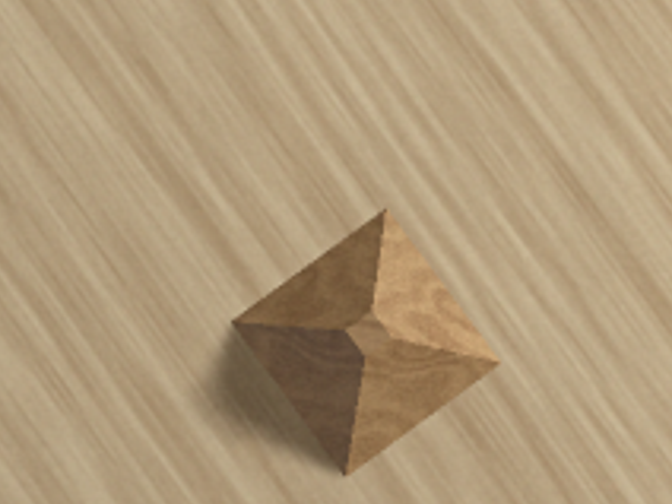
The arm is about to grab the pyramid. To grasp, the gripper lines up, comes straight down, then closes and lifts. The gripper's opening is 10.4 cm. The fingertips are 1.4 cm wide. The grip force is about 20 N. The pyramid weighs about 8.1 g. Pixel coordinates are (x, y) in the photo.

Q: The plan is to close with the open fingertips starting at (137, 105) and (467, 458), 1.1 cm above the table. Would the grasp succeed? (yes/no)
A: no
